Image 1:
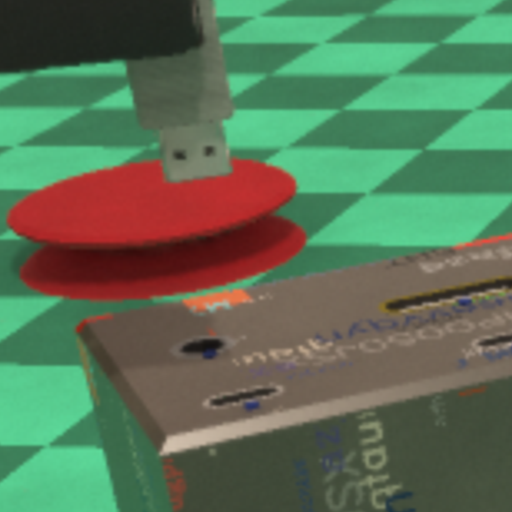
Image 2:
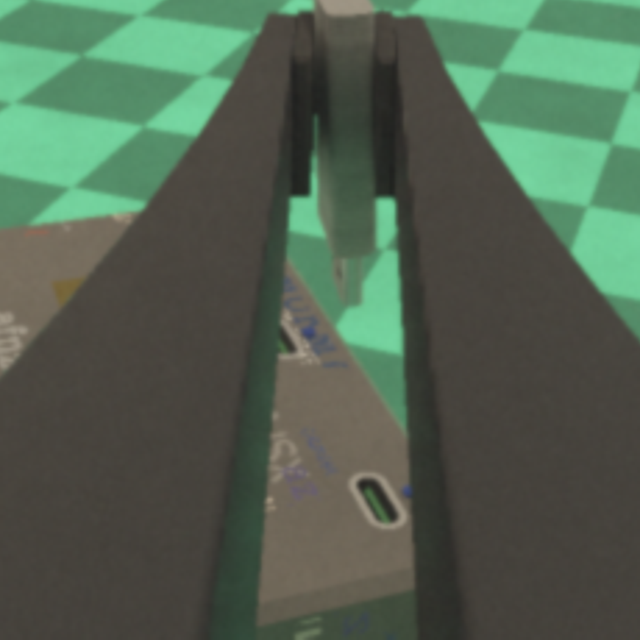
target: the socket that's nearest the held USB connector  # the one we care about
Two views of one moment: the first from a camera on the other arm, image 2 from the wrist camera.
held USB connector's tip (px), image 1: (199, 177)
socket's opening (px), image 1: (243, 396)
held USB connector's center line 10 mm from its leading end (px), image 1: (182, 97)
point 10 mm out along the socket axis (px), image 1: (228, 323)
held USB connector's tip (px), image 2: (347, 289)
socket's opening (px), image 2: (377, 500)
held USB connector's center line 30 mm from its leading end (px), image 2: (343, 43)
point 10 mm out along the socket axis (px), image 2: (381, 424)
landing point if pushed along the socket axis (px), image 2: (338, 503)
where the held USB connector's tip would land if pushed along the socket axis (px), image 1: (241, 384)
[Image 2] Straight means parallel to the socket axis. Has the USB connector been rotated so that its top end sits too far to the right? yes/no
no
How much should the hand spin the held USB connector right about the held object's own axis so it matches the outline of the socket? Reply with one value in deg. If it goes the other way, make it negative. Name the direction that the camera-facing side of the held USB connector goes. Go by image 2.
10
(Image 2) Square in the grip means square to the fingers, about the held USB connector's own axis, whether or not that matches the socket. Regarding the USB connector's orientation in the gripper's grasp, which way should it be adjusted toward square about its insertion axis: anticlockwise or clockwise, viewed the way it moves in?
Clockwise
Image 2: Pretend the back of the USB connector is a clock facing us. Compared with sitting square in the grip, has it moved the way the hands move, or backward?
It has moved backward, 11°.
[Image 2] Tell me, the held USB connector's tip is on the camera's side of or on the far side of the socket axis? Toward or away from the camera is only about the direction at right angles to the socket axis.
camera's side
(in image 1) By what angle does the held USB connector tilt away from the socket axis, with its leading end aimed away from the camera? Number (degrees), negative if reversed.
-3
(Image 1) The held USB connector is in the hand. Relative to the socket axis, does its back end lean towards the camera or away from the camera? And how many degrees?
away, 3 deg
